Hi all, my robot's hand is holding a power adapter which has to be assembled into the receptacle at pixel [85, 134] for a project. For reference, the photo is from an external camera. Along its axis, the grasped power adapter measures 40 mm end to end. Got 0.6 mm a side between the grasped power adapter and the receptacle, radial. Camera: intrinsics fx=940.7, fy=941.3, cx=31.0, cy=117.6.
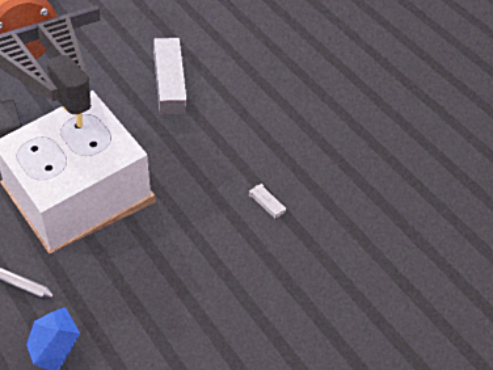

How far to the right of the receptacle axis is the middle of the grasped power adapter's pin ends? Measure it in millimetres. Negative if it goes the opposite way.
-6.3
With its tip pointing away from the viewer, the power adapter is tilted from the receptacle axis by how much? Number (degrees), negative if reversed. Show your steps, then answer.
If it were straight, the power adapter would be seen about 41° from end-on
It's seen about 48° from end-on
Its tail end leans 48 - 41 = 7° away from the viewer, so its tip points toward the viewer
=> -7
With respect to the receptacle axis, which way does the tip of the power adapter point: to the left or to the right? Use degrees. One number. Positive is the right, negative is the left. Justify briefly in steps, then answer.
Tip at (72, 117)
30 mm back along its center line: (68, 82)
If it were straight, that would be at (67, 86)
The difference has a component of 2.2 px to the right
At about 1.58 px/mm, that's 2.2 / 1.58 = 1.4 mm
Its tail end leans asin(1.4 / 30) = 3° that way, so its tip points to the left
=> -3
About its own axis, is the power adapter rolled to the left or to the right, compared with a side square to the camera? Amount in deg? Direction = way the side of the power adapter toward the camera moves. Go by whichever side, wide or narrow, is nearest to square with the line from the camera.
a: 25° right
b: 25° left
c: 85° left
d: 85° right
a
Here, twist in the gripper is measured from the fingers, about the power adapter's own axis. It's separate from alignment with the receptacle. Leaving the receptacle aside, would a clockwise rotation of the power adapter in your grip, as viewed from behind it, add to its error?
No
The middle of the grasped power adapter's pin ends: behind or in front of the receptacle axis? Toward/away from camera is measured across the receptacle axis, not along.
behind
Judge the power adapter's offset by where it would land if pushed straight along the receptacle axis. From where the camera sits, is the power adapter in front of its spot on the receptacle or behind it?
behind
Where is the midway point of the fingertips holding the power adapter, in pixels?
(70, 90)
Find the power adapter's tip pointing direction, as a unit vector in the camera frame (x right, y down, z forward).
[0.11, 0.73, 0.67]
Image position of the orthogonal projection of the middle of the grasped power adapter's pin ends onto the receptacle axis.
(85, 133)
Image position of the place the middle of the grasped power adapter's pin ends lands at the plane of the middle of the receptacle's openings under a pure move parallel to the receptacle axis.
(73, 118)
